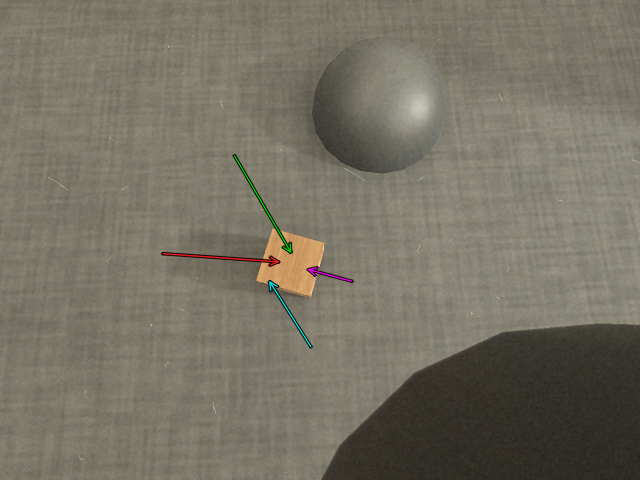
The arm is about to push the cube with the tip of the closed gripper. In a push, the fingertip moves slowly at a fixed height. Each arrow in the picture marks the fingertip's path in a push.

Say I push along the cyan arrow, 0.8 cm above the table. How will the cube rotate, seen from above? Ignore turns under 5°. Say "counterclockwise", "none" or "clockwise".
clockwise
